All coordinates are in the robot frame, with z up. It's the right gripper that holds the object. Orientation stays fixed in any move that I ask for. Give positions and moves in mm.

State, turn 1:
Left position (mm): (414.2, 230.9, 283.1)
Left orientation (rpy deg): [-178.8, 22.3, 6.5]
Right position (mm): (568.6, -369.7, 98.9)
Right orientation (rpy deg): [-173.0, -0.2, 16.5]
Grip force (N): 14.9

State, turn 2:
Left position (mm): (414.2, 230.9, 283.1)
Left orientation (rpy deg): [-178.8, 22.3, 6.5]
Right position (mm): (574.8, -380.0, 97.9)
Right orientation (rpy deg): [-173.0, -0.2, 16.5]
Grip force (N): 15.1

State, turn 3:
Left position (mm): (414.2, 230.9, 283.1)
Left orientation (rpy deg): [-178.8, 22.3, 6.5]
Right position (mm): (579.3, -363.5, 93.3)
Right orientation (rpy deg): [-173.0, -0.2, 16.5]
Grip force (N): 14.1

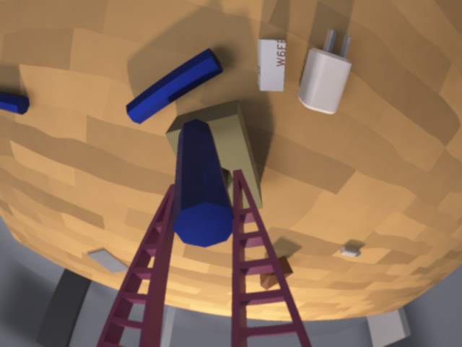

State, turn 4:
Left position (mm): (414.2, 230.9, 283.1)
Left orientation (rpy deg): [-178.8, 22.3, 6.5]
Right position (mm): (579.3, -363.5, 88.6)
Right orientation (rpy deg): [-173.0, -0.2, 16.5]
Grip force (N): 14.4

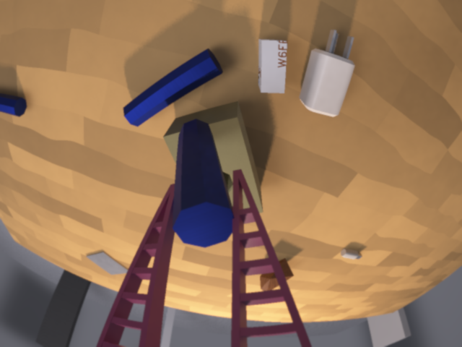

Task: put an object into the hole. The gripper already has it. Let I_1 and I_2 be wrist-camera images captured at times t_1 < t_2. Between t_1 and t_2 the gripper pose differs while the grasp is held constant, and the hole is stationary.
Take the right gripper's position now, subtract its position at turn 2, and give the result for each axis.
(4.5, 16.5, -9.3)
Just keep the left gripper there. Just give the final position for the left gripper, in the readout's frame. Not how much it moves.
(414.2, 230.9, 283.1)
